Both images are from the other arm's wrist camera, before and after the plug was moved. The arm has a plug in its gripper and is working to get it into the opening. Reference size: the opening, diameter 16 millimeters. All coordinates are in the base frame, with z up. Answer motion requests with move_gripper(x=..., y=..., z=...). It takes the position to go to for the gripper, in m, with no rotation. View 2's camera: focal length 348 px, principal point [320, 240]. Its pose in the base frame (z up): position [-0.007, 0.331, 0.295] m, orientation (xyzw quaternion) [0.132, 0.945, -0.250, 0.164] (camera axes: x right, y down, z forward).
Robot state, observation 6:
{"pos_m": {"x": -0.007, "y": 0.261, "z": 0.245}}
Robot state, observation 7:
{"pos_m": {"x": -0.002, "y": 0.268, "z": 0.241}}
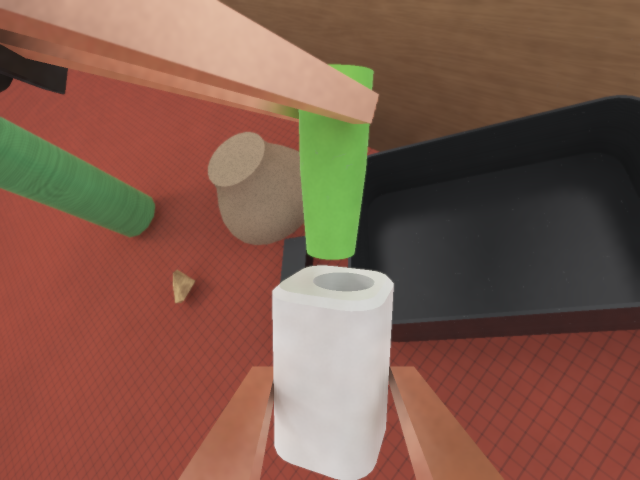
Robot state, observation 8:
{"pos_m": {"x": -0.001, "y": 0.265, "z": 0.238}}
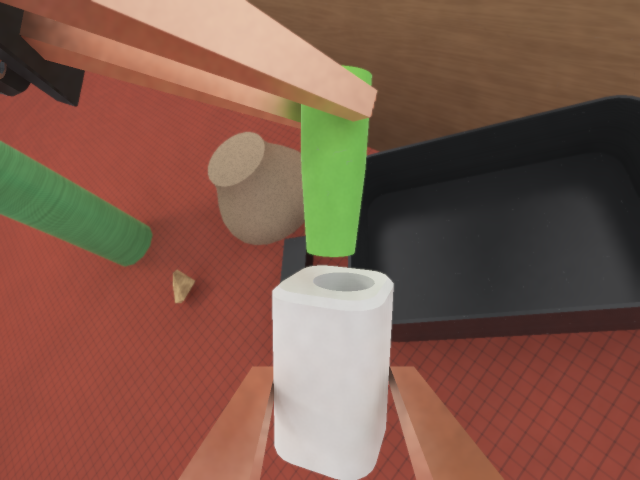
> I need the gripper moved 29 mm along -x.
move_gripper(x=-0.030, y=0.265, z=0.238)
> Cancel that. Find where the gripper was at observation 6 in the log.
{"x": -0.007, "y": 0.261, "z": 0.245}
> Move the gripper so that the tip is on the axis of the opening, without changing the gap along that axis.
move_gripper(x=-0.004, y=0.265, z=0.236)
